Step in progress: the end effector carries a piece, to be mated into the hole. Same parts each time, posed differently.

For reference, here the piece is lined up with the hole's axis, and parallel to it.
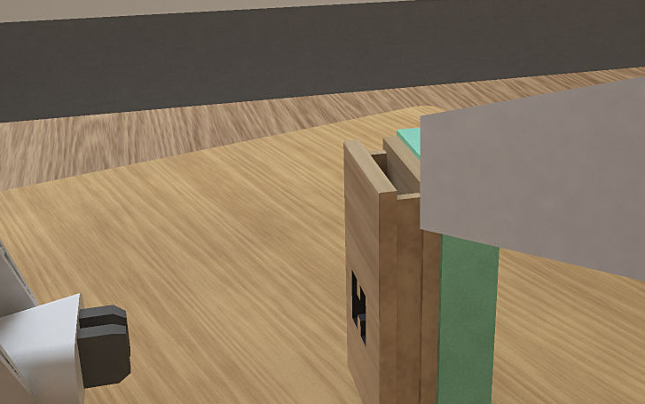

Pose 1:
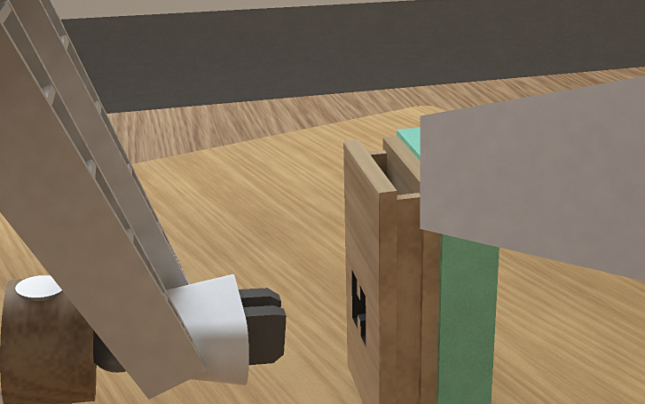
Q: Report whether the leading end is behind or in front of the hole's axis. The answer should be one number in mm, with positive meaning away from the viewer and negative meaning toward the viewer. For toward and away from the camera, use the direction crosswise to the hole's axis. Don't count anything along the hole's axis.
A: -2.2

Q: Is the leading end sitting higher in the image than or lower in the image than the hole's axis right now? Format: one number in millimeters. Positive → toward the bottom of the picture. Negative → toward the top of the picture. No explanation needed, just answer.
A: +1.5

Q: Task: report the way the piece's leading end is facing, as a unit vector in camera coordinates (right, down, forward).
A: [0.95, -0.01, 0.32]

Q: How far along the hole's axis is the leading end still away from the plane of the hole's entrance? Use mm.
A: 24.6 mm
